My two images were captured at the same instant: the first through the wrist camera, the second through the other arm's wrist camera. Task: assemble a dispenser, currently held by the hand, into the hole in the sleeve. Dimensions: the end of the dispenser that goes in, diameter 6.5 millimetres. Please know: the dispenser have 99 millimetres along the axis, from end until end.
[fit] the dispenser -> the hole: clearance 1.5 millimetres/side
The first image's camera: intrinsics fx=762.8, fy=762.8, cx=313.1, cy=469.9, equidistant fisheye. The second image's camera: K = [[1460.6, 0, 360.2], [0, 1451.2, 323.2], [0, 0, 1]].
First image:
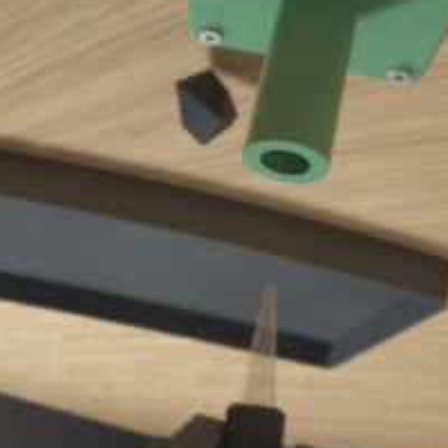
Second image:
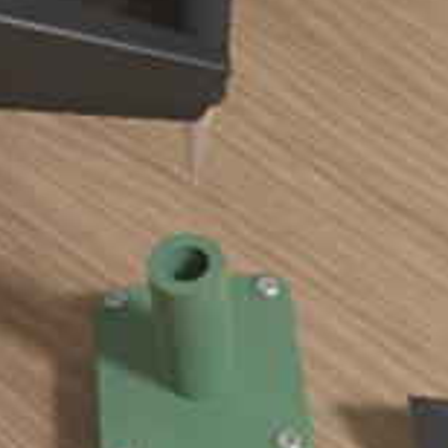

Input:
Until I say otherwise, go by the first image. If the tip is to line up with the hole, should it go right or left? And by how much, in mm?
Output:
Left, 1.8 mm

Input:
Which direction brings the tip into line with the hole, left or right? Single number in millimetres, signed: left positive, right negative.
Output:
1.8

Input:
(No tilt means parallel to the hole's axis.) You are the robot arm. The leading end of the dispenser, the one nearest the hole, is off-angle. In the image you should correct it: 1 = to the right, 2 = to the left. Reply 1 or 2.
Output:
1

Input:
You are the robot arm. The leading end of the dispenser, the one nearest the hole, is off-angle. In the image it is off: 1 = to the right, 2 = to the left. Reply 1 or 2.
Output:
2

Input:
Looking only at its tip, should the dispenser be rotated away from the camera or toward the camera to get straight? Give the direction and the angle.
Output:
Away from the camera, 6°

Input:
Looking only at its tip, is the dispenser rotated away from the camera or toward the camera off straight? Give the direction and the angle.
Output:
Toward the camera, 6°

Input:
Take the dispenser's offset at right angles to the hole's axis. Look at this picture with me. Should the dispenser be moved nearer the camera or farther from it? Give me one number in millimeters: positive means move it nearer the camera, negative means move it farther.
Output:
+3.0 mm
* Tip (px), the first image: [271, 284]
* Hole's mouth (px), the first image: [285, 162]
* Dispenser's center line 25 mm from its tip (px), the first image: [254, 426]
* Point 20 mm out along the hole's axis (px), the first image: [264, 263]
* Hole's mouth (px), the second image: [186, 263]
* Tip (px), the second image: [193, 181]
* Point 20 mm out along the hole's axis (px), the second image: [179, 198]
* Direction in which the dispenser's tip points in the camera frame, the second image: [-0.12, 0.65, 0.75]
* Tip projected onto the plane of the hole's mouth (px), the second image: [200, 255]
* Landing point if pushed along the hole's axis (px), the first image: [293, 172]
